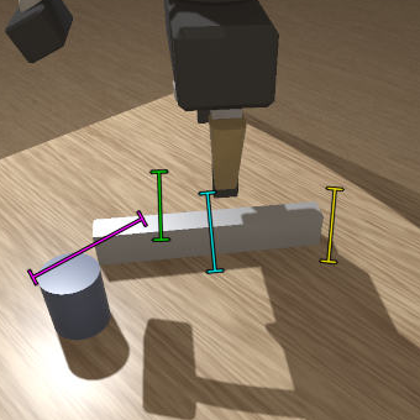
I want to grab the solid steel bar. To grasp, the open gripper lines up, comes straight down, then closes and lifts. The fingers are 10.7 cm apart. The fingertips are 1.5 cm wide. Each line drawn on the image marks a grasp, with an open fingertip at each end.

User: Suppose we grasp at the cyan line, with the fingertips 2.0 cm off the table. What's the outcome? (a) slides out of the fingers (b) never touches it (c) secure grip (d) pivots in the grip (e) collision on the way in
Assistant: c
